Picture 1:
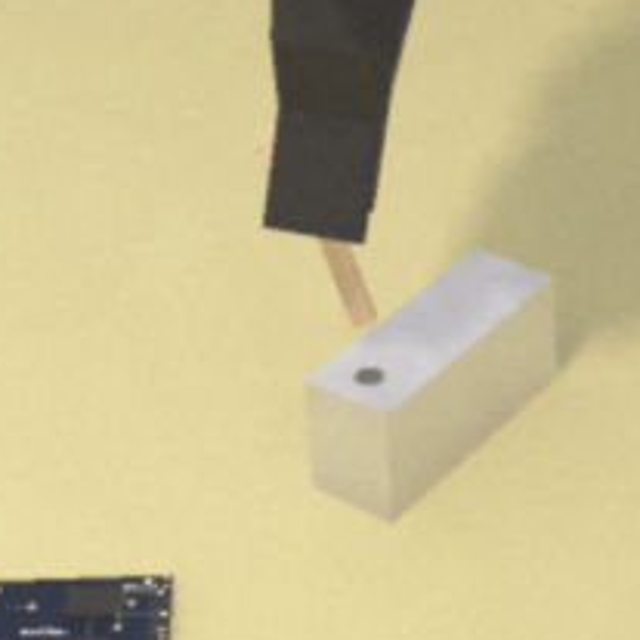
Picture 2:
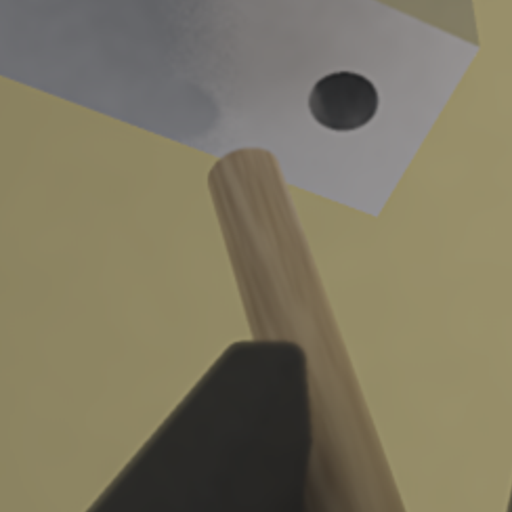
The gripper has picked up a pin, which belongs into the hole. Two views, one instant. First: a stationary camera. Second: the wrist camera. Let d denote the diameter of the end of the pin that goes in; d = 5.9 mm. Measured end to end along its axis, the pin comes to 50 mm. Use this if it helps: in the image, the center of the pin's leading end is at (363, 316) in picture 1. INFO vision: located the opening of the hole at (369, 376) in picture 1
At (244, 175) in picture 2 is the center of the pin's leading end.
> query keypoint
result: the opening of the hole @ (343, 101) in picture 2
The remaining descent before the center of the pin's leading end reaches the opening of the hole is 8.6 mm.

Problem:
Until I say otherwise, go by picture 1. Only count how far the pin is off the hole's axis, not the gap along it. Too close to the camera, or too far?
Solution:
Too far.

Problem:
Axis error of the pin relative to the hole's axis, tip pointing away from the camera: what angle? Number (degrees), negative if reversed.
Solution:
14

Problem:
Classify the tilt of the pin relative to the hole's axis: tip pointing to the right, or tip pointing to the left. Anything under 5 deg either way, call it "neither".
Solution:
right

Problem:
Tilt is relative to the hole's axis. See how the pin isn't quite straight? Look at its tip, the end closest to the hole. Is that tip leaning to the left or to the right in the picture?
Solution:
Right
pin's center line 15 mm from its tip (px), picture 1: (343, 266)
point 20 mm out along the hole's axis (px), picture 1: (364, 290)
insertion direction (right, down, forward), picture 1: [0.08, 0.92, 0.38]
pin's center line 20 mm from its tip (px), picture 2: (300, 348)
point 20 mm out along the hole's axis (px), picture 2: (336, 224)
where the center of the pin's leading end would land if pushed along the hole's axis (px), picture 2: (253, 125)
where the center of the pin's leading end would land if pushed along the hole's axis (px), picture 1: (365, 352)

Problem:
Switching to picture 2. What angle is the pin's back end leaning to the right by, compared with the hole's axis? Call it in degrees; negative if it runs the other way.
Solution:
17
